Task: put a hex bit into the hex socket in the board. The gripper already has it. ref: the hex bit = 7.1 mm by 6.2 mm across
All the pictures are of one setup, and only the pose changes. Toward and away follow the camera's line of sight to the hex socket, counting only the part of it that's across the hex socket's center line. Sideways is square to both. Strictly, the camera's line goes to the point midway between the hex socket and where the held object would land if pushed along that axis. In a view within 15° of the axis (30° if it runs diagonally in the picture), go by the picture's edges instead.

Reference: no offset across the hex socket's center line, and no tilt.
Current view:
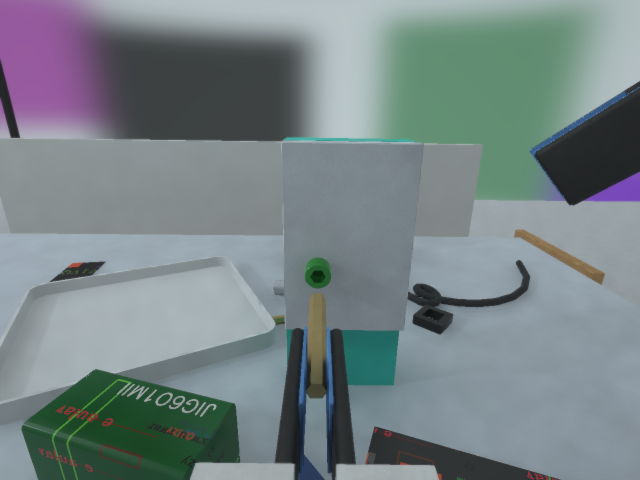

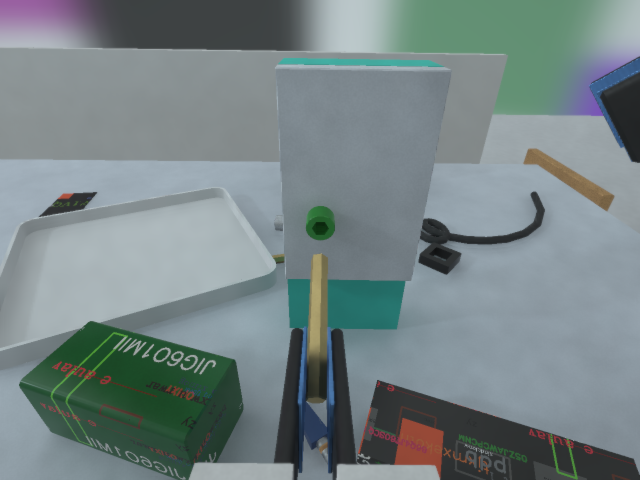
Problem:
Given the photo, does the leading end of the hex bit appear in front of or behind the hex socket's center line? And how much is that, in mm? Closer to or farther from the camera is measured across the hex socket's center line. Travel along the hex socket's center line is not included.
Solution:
behind, 2.8 mm
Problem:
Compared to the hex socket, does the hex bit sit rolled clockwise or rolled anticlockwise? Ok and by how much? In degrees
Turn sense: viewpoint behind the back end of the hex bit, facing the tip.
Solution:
anticlockwise, 16 degrees
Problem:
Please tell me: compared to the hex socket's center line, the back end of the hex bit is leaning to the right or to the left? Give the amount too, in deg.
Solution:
0 degrees
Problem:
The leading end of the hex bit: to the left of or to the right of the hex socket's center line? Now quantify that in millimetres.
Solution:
left, 0.2 mm
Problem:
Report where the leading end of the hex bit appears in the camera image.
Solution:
[319, 258]
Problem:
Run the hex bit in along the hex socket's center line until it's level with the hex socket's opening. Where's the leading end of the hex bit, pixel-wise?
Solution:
[319, 233]

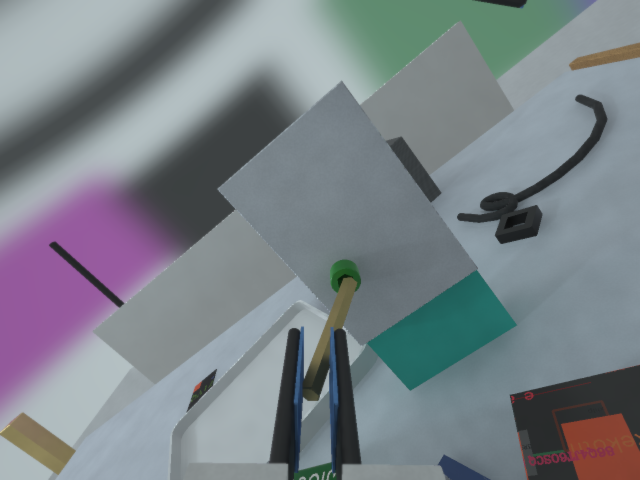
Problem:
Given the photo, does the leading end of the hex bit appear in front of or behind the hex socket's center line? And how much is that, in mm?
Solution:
in front, 0.3 mm
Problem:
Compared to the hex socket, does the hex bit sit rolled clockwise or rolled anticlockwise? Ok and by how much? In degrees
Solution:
clockwise, 21 degrees
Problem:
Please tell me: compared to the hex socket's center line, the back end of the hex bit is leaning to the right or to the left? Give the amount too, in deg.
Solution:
left, 18 degrees
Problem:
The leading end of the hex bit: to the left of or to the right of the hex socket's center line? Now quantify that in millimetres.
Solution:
right, 1.6 mm
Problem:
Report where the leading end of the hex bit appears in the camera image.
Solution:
[349, 282]
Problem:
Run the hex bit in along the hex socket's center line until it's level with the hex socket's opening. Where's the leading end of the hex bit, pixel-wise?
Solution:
[349, 280]

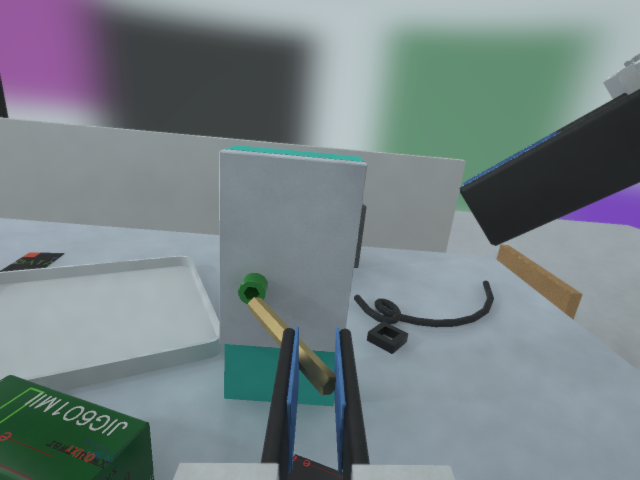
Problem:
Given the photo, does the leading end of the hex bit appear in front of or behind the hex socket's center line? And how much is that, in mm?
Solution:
in front, 7.6 mm
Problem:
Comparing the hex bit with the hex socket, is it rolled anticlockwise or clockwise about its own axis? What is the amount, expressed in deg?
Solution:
clockwise, 19 degrees
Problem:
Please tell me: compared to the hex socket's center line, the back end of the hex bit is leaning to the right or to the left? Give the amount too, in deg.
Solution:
right, 31 degrees
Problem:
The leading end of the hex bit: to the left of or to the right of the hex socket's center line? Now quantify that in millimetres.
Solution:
right, 2.9 mm
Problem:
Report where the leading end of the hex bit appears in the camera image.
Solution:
[254, 303]
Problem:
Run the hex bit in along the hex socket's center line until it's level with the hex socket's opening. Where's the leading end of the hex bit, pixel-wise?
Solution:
[262, 282]

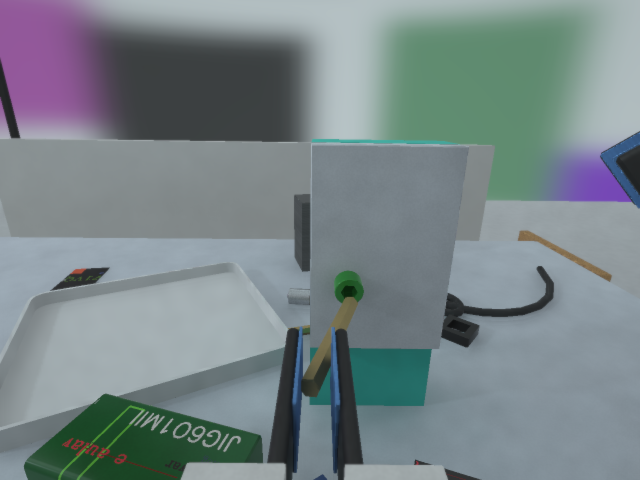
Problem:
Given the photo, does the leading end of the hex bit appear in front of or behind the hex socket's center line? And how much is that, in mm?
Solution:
behind, 1.3 mm
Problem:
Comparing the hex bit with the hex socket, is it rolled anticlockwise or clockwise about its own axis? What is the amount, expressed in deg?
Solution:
anticlockwise, 11 degrees
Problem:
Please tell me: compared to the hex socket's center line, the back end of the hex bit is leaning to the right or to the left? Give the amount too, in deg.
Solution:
left, 17 degrees
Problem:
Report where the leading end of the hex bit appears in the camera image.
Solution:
[350, 303]
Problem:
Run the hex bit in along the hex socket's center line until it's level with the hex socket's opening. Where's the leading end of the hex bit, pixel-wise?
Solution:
[349, 294]

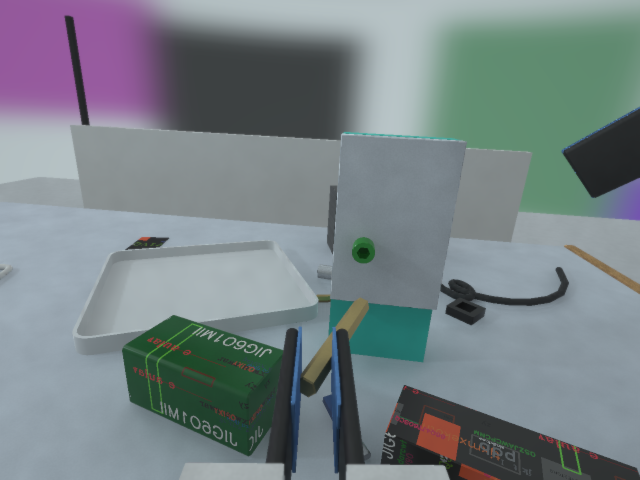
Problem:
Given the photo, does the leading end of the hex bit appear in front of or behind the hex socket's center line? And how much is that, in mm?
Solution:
behind, 2.5 mm
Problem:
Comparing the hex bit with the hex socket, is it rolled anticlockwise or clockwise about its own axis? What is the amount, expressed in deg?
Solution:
clockwise, 13 degrees
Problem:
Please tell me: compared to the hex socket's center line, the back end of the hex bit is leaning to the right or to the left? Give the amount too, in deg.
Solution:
left, 17 degrees
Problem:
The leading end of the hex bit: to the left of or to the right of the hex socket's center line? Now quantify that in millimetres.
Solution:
left, 0.2 mm
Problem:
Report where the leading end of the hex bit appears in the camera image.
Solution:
[362, 304]
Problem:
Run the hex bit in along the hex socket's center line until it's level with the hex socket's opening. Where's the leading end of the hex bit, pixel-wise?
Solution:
[363, 257]

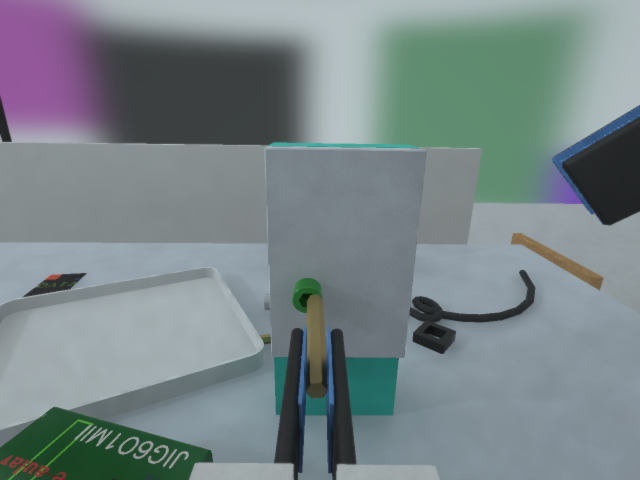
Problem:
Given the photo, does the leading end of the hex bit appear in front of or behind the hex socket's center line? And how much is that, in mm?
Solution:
in front, 0.3 mm
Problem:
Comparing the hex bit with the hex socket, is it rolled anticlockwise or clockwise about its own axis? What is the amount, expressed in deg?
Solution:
anticlockwise, 4 degrees
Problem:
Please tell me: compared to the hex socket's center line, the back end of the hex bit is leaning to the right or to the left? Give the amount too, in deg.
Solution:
right, 1 degree
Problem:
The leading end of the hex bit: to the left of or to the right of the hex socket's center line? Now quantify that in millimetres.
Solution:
right, 3.4 mm
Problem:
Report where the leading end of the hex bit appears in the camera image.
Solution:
[314, 300]
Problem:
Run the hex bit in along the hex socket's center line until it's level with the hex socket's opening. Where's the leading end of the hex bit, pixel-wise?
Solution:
[314, 300]
